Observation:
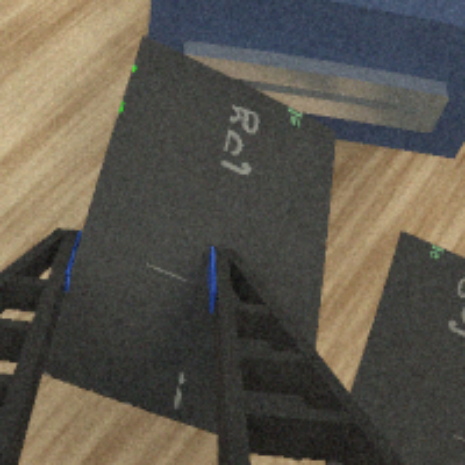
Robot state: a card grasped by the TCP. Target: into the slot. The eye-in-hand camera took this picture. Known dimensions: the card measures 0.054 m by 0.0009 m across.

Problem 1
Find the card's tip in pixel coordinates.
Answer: (243, 84)

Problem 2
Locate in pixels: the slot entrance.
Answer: (314, 94)

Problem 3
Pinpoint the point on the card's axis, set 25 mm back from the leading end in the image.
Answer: (228, 163)

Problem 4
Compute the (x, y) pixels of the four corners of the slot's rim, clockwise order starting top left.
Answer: (204, 74), (420, 108), (417, 115), (202, 82)

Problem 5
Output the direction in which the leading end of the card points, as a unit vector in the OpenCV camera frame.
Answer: [0.19, -0.85, 0.49]

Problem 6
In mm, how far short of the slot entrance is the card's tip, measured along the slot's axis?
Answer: 3.8 mm

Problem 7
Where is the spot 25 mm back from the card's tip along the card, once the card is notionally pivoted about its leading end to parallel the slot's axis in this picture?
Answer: (239, 164)

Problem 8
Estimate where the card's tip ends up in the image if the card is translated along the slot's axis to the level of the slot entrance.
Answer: (243, 73)

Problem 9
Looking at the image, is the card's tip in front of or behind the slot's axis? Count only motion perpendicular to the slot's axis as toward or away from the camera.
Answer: in front

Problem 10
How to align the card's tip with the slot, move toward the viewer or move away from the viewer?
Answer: away

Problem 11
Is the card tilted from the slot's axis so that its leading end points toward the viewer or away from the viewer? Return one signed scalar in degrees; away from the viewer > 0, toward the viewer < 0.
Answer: 1

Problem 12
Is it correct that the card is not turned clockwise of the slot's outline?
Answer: No

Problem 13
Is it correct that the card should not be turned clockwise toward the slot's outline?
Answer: Yes

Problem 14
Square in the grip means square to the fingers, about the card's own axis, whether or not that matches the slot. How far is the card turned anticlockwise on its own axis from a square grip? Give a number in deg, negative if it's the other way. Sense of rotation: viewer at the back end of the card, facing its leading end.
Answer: -20

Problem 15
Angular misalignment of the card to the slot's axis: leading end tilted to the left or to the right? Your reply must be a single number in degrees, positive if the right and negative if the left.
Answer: 6

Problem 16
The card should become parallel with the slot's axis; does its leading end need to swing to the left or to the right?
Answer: left
